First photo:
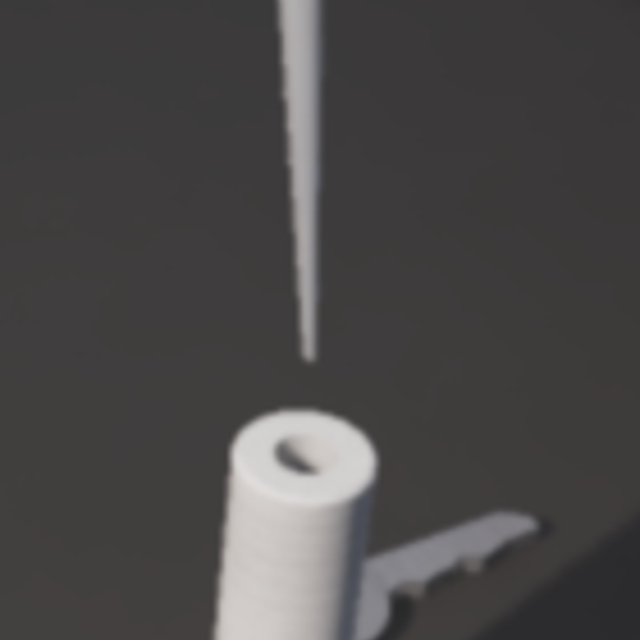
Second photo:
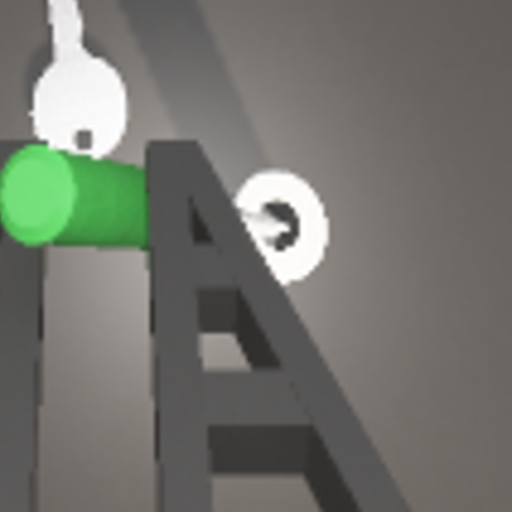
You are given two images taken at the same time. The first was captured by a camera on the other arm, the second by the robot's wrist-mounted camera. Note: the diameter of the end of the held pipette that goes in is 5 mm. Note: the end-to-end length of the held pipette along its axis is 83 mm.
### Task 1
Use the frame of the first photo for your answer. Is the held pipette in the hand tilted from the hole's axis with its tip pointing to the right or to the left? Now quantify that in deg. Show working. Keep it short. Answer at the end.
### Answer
Tip at (310, 357)
30 mm back along its center line: (302, 41)
If it were straight, that would be at (339, 77)
The difference has a component of 41.7 px to the left
At about 11.16 px/mm, that's 41.7 / 11.16 = 3.7 mm
Its tail end leans asin(3.7 / 30) = 7° that way, so its tip points to the right
Final answer: 7° right
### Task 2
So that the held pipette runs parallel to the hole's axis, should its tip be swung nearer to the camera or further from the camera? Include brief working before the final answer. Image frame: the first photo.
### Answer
If it were straight, the held pipette would be seen about 54° from end-on
It's seen about 71° from end-on
Its tail end leans 71 - 54 = 17° further from the camera, so its tip points nearer to the camera
Final answer: Further
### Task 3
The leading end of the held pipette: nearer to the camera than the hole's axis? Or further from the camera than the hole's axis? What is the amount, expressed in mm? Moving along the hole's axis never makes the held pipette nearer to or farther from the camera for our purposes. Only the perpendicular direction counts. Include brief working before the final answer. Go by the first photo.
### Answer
Tip at (310, 357), hole at (305, 454)
Gap along the axis ≈ 11.3 mm
Pushed straight in, it lands at (299, 455)
Its miss has a component of 1.7 px nearer to the camera
Scale that way ≈ 6.62 px/mm
Offset = 1.7 / 6.62 = 0.3 mm
Final answer: 0.3 mm nearer
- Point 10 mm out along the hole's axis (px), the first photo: (314, 368)
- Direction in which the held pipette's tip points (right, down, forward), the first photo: [0.02, 0.99, 0.15]
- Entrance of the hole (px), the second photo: (278, 224)
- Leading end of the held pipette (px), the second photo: (284, 228)
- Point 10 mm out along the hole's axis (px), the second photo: (283, 223)
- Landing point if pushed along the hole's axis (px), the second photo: (278, 229)
